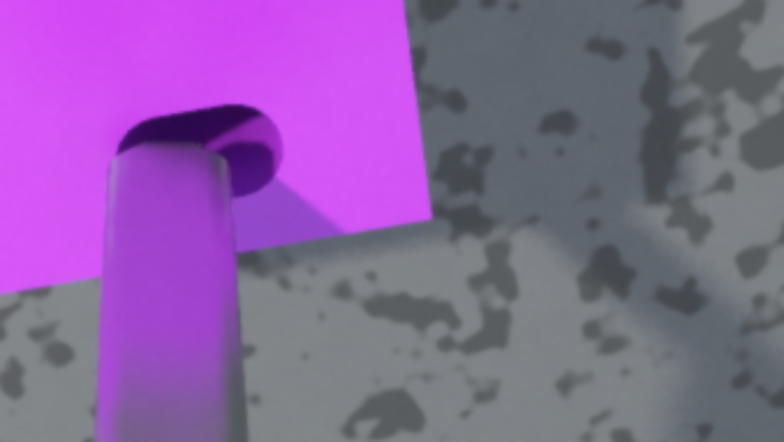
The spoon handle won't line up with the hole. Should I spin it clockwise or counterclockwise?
Spin it 11° counterclockwise.

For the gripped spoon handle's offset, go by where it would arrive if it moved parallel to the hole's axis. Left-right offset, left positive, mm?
3.4 mm

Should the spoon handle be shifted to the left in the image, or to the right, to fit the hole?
It should be shifted to the right.

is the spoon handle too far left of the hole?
yes

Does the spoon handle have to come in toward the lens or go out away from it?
out

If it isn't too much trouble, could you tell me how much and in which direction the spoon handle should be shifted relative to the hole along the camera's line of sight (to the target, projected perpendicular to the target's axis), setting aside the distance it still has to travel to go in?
0.8 mm away from the camera

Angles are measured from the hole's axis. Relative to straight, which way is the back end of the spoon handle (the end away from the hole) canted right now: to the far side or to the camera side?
Far side
